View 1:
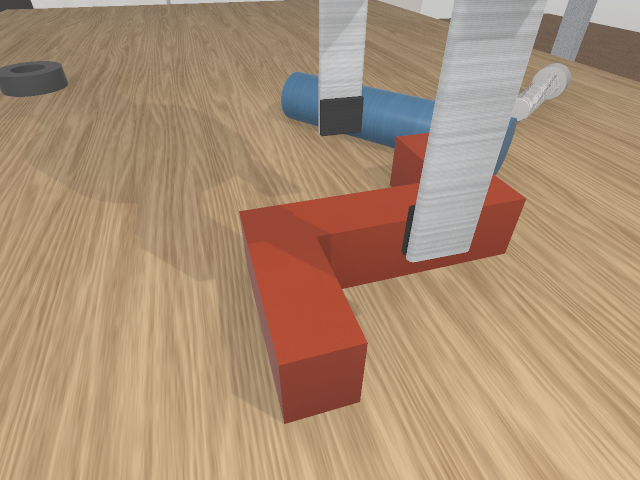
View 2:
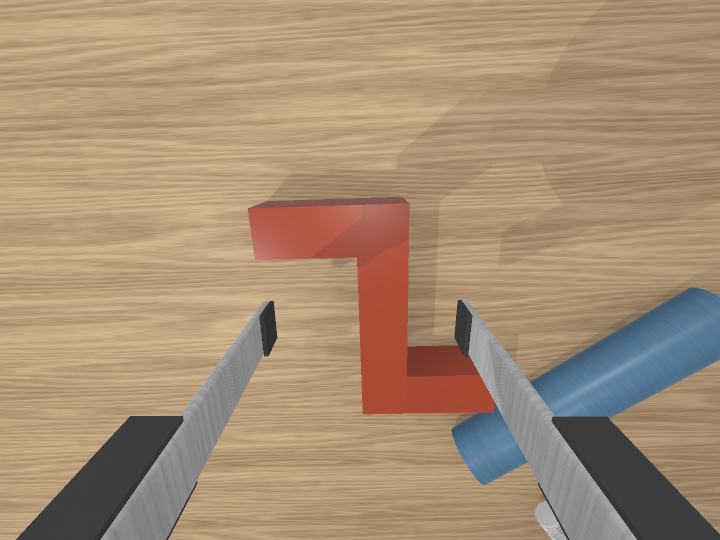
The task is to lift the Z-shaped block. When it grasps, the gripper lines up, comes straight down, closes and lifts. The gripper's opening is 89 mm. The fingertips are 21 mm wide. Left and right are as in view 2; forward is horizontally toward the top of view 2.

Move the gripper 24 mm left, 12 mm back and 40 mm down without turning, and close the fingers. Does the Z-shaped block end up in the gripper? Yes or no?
No

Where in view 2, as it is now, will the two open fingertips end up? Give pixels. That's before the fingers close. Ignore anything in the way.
(255, 307) and (397, 306)

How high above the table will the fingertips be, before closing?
15 mm
